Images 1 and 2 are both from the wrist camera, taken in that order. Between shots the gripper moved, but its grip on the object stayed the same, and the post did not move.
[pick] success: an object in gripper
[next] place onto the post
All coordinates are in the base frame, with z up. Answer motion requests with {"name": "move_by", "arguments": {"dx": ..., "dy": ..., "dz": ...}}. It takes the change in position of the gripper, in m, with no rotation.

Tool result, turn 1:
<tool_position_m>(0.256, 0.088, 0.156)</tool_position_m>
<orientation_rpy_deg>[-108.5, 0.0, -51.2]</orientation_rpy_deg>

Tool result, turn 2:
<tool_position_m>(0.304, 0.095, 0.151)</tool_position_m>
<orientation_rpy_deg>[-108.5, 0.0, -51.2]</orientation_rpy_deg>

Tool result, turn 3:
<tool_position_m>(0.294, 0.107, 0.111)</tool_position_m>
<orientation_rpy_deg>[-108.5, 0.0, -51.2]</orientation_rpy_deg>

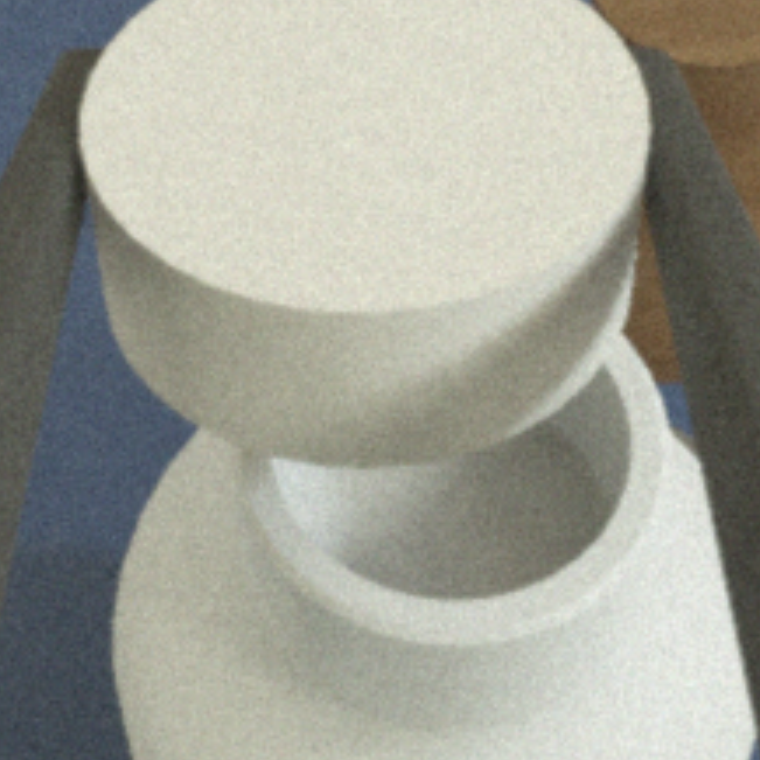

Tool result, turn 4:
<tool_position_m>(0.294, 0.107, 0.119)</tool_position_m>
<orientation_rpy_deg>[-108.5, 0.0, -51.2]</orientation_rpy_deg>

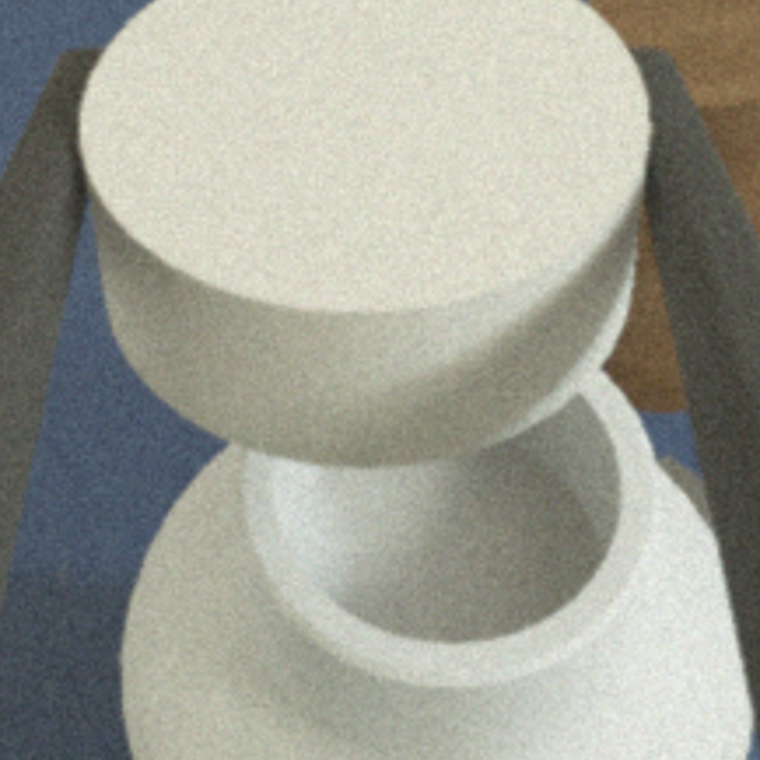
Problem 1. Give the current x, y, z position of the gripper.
(0.294, 0.107, 0.119)
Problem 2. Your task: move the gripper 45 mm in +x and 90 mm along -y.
{"name": "move_by", "arguments": {"dx": 0.045, "dy": -0.090, "dz": 0.000}}
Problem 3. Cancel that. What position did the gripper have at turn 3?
(0.294, 0.107, 0.111)
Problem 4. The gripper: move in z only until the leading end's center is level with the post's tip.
{"name": "move_by", "arguments": {"dx": 0.000, "dy": 0.000, "dz": -0.023}}
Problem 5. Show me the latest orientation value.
[-108.5, 0.0, -51.2]
